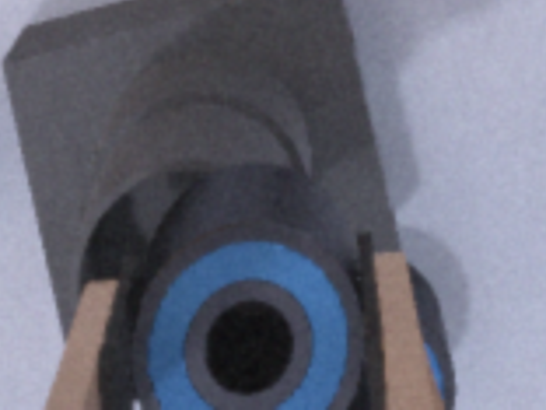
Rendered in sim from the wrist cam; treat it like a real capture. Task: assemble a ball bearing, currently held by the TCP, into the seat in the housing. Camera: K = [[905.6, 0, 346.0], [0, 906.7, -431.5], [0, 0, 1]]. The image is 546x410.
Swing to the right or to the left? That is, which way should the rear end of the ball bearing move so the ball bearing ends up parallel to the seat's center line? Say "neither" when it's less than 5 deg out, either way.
neither

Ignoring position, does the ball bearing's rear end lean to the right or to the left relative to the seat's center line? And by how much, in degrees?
0.9 deg right

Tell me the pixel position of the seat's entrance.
[186, 277]

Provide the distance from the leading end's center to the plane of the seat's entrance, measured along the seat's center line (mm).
1.7

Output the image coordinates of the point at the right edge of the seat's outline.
[291, 283]

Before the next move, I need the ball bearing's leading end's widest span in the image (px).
227

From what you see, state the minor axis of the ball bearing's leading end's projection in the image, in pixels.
207

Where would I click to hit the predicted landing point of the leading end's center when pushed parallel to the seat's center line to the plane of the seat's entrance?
[251, 265]

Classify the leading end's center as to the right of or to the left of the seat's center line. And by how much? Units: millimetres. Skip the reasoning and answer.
10.4 mm right

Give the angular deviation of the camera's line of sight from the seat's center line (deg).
35.9

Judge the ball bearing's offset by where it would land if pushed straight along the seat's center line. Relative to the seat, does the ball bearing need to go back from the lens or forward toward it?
Back from the lens, 2.5 mm.

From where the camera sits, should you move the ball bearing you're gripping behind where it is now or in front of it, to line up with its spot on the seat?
Behind

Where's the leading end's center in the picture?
[251, 273]

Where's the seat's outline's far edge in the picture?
[174, 386]

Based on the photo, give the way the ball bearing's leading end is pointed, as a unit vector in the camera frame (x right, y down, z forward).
[-0.09, 0.08, 0.99]

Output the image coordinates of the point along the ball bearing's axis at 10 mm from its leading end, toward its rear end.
[249, 319]
